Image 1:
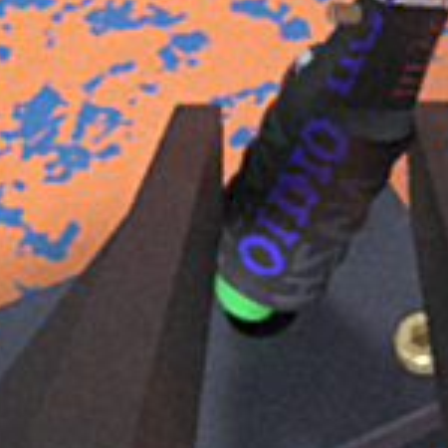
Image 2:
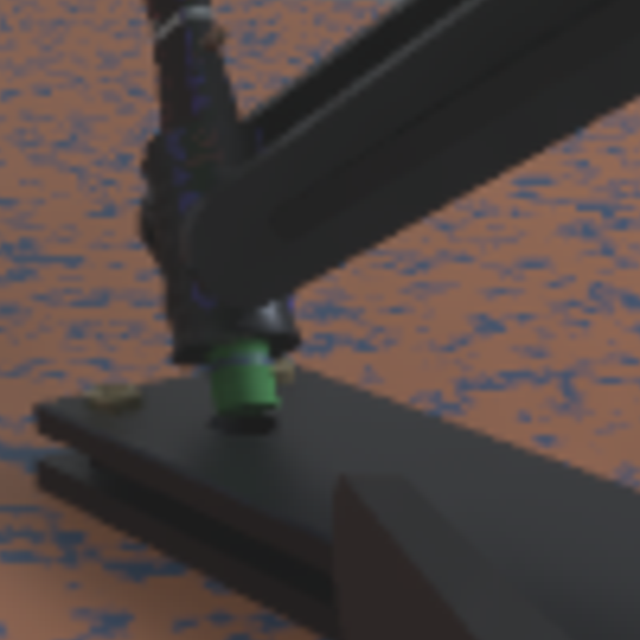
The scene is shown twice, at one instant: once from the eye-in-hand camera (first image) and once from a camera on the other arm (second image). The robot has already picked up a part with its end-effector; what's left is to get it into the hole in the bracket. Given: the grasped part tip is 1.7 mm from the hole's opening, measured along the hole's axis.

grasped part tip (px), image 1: (244, 293)
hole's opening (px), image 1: (263, 305)
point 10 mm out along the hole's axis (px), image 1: (247, 227)
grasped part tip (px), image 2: (246, 410)
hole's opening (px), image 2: (244, 423)
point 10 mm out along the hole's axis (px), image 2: (242, 314)
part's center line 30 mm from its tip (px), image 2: (193, 96)
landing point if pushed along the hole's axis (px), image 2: (247, 428)
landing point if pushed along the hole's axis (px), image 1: (247, 306)

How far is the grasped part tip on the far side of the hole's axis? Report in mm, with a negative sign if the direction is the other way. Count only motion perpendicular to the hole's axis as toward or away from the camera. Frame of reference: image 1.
0.3

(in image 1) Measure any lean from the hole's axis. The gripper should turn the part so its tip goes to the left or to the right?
So the tip goes to the right.

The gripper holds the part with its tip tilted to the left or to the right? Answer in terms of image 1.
The tip is tilted to the left.
